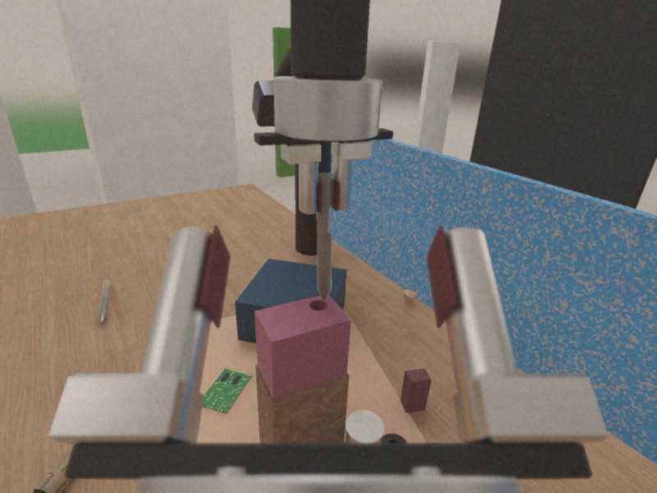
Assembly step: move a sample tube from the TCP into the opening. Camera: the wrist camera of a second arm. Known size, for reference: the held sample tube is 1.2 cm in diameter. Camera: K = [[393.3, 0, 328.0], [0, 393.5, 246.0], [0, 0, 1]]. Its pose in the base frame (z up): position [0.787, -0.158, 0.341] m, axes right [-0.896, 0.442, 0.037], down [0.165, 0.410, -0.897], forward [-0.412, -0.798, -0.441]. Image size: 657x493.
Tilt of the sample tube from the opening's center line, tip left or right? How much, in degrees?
right, 2°

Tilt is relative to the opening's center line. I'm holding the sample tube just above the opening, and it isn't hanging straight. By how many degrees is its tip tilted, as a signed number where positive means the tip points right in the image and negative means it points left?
2°

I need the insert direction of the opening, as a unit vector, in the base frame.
[0.00, 0.00, -1.00]

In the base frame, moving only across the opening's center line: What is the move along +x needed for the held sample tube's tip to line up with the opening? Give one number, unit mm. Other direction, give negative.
5.3

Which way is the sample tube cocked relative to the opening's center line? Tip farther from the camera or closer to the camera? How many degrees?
closer, 2°

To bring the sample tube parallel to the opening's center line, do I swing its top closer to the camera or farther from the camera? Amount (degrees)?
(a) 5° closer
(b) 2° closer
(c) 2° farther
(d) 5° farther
b

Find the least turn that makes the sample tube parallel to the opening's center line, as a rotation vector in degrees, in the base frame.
[-2, -1, 0]
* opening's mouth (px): (318, 305)
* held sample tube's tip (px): (324, 299)
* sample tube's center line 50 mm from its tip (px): (324, 245)
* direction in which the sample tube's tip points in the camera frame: [-0.01, 0.91, 0.41]
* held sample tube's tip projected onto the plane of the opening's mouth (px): (324, 303)
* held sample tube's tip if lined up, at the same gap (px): (318, 301)
